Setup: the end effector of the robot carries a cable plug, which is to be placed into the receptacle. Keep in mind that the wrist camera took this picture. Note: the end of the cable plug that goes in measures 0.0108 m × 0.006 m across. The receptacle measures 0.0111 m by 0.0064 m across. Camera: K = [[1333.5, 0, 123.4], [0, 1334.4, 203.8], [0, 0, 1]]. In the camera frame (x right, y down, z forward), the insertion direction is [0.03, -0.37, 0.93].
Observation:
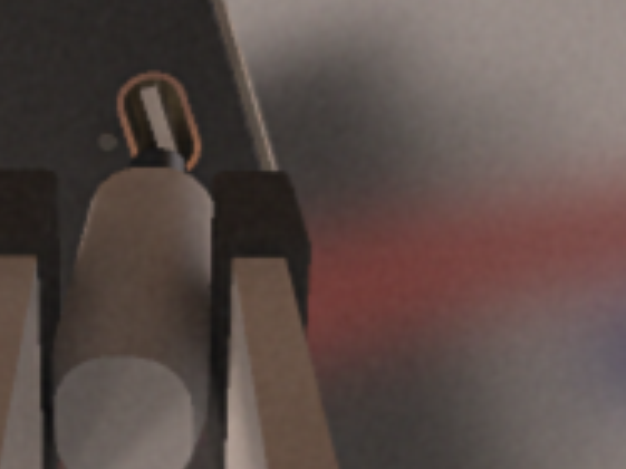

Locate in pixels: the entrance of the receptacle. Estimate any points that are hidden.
[159, 125]

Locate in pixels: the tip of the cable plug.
[157, 196]

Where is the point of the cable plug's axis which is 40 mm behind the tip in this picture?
[127, 398]

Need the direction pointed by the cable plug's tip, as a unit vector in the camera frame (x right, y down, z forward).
[0.08, -0.38, 0.92]

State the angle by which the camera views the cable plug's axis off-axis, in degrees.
22 degrees

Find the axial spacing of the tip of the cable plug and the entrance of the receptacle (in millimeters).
14.8 mm

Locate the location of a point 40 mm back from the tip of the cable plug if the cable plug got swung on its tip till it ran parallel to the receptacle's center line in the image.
[151, 393]

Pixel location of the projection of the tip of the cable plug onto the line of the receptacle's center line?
[157, 171]

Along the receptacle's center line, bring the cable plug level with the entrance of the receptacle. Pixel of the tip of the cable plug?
[159, 148]

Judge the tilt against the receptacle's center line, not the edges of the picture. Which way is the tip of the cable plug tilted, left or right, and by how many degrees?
Right, 3 degrees

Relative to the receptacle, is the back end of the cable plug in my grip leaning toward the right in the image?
No

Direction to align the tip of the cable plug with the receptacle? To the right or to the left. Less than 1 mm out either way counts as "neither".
neither

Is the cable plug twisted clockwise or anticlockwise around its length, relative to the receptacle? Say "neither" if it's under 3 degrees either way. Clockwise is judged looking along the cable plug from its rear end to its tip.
clockwise

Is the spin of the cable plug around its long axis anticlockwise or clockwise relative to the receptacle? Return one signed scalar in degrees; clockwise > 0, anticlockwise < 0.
18

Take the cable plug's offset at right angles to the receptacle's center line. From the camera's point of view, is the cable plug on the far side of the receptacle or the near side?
The far side

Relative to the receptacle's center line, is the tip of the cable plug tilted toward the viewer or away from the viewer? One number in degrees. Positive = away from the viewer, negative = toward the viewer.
-1

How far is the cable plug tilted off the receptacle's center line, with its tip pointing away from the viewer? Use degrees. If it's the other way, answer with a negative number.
-1

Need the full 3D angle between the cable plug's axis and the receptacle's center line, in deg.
3 degrees
